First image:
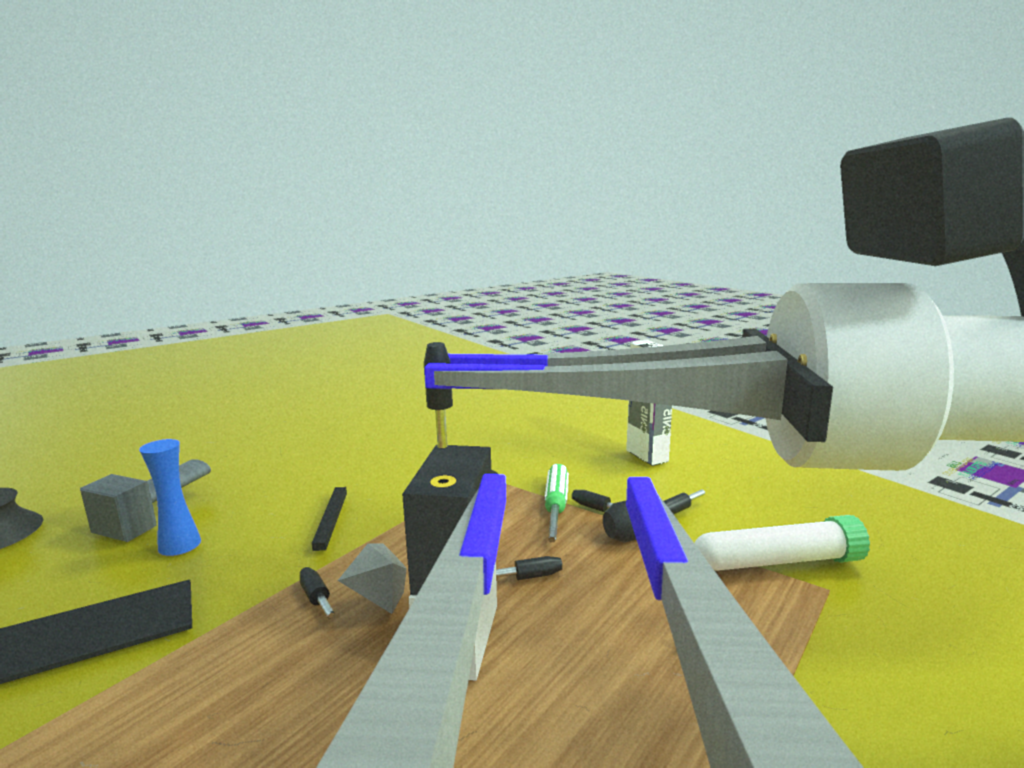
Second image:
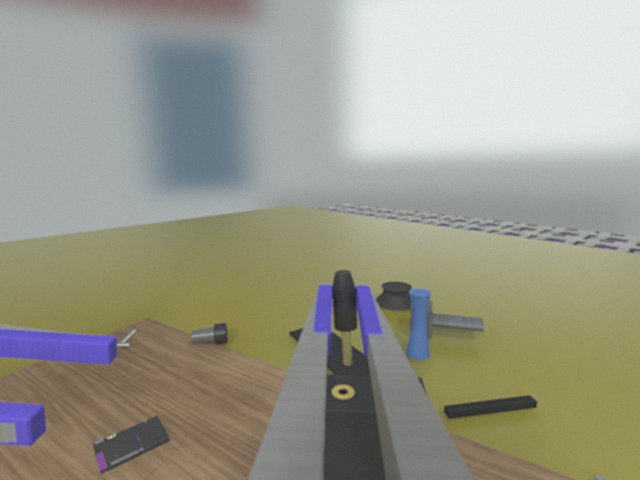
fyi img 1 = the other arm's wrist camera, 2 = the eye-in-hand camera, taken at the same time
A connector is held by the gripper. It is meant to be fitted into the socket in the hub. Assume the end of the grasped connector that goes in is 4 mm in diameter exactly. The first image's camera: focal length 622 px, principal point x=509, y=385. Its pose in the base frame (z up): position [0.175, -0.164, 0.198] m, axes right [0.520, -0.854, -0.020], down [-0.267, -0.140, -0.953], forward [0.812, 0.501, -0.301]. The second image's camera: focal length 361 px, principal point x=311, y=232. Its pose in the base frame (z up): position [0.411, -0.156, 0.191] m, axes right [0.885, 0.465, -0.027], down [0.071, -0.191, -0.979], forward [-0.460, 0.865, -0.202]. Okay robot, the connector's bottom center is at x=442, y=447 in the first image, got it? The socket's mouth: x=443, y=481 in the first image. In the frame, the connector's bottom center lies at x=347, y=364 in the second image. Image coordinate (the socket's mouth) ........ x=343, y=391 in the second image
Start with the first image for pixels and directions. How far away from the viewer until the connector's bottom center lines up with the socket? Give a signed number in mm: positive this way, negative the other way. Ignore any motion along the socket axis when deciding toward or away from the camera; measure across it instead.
-2.2
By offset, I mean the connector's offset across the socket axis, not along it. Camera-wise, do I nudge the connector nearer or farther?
nearer
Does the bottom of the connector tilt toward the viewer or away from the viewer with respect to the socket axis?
away
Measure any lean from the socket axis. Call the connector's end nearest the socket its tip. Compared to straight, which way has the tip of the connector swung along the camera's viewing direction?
Away from the camera
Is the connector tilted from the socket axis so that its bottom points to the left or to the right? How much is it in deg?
right, 1°
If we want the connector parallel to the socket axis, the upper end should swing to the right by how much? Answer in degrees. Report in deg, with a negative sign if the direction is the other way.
+1
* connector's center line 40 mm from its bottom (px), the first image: x=436, y=351
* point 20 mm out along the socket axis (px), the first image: x=440, y=434
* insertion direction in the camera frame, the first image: [0.02, 0.95, 0.30]
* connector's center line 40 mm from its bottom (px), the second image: x=343, y=278
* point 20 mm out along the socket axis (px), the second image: x=342, y=351
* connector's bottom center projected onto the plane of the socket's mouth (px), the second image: x=348, y=391
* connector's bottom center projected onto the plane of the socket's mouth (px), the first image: x=444, y=478
